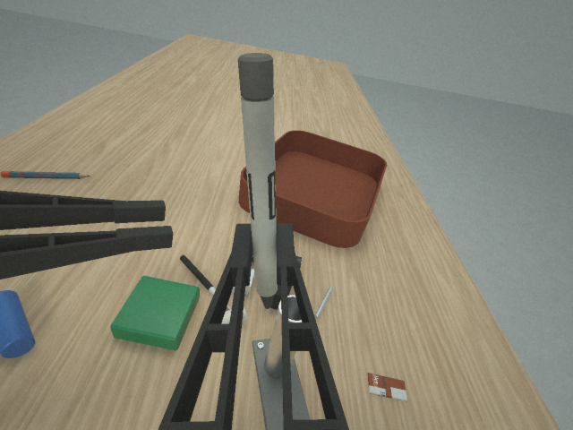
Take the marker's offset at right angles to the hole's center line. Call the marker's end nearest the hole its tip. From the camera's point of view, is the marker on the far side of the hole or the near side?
The near side
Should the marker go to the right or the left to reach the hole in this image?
The right
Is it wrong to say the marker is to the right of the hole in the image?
Yes
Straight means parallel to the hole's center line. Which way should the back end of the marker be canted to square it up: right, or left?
It should be canted right.
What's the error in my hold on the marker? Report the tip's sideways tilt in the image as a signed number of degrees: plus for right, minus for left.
10°
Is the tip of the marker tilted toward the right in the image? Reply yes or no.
yes
